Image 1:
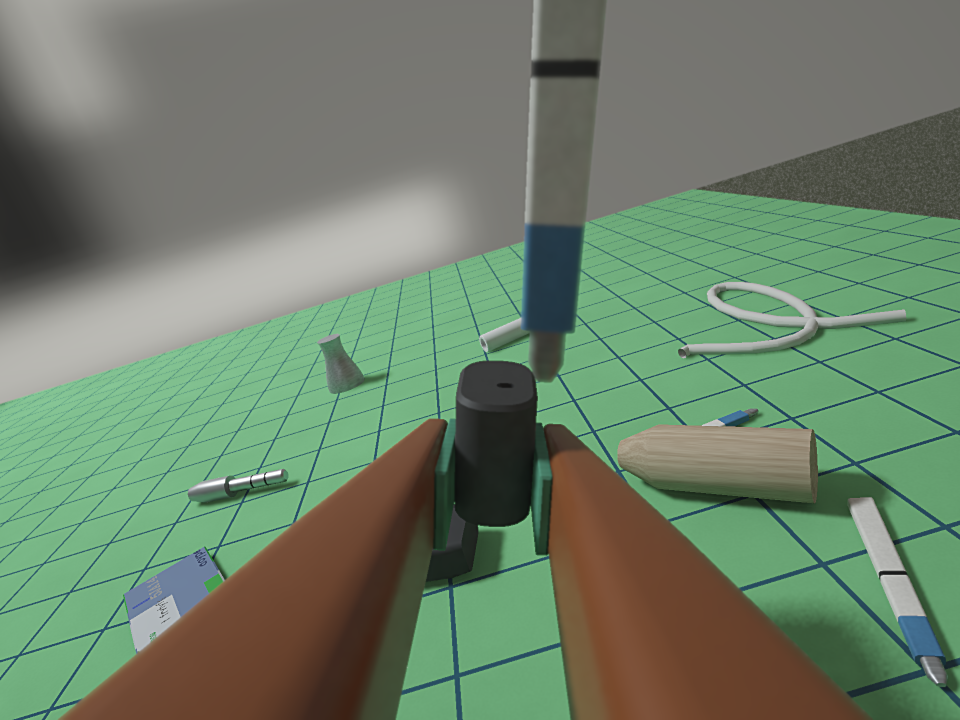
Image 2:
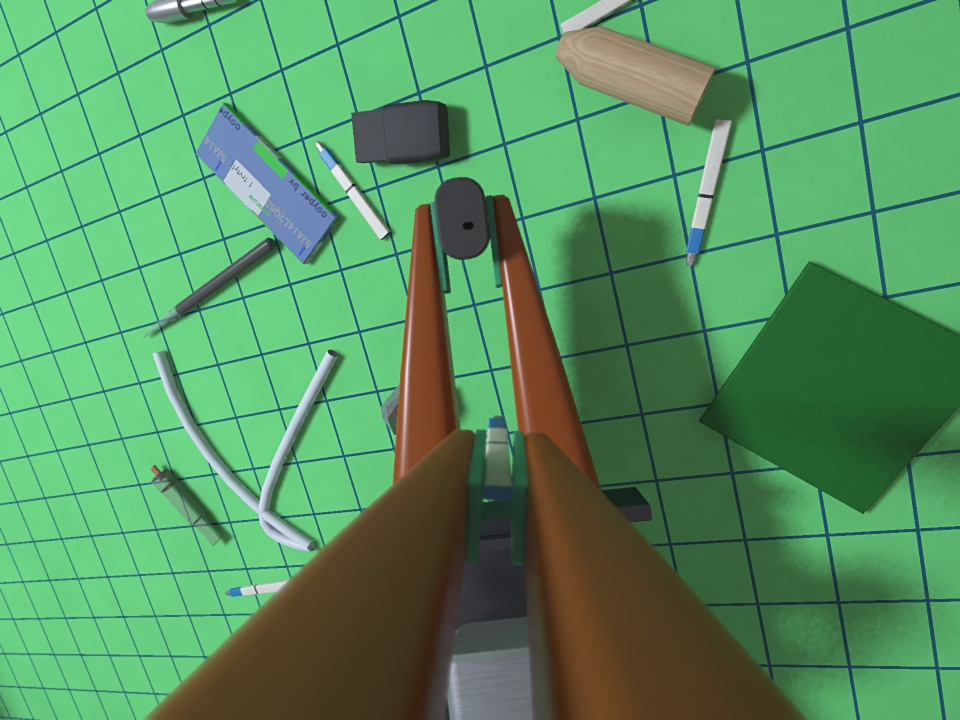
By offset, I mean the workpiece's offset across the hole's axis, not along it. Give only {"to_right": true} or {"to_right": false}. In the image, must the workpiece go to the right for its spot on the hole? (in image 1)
{"to_right": false}
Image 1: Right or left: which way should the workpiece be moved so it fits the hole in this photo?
left
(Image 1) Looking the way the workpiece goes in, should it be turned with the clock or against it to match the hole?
Against it
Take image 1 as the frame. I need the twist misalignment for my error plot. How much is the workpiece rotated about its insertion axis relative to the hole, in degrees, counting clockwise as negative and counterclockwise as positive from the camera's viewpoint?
-8°
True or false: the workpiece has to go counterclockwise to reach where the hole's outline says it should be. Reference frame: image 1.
True.
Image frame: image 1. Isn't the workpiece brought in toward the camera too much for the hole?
Yes
